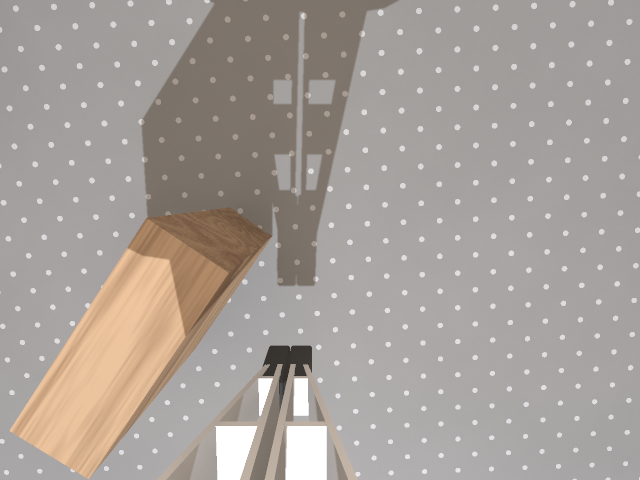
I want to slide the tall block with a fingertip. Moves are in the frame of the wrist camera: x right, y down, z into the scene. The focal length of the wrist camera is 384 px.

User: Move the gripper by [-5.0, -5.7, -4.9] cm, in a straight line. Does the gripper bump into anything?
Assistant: Yes

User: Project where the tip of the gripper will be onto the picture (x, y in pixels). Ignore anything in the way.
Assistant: [39, 158]
